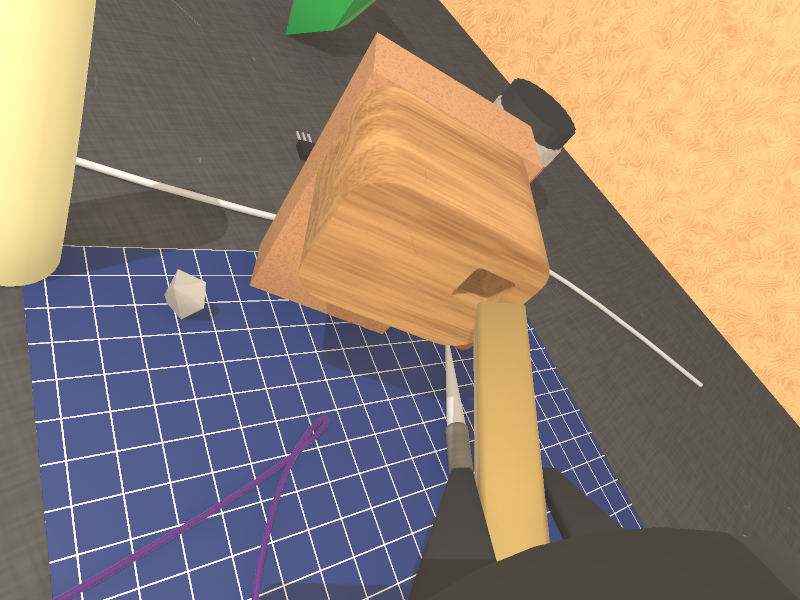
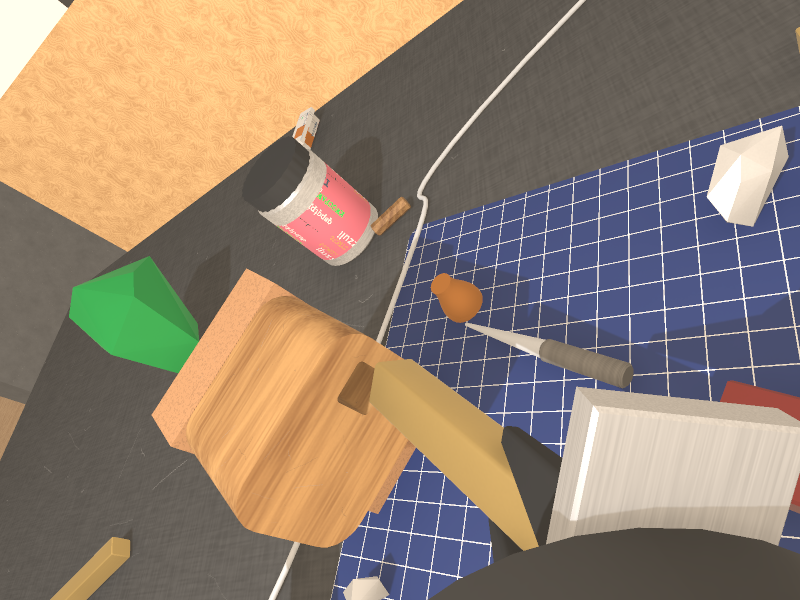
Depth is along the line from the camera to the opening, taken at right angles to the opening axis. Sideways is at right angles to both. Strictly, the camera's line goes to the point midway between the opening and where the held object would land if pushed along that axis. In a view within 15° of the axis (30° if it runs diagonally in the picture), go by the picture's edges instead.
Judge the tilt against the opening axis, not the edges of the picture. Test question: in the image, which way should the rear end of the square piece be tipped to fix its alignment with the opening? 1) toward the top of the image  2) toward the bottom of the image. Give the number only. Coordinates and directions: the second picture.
1
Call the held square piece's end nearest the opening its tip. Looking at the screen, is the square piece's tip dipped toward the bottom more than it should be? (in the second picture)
No
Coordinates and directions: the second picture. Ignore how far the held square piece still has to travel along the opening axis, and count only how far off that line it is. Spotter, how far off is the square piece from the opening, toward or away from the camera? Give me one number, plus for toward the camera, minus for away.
-1.7 mm
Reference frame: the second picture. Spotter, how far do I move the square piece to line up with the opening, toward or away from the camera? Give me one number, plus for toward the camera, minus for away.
+1.7 mm
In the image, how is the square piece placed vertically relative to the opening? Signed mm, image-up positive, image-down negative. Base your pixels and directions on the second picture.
+6.6 mm
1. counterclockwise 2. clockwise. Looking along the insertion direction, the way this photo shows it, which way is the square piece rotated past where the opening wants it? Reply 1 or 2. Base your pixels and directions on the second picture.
1
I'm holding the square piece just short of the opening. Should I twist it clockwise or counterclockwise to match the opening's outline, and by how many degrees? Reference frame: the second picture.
Clockwise, 31 degrees.
